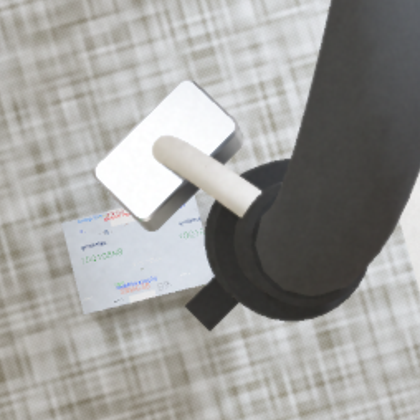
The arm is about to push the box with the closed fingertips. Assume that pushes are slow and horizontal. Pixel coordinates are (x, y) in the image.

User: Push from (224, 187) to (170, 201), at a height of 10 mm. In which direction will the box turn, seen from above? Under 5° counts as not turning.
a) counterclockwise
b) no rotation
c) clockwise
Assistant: a
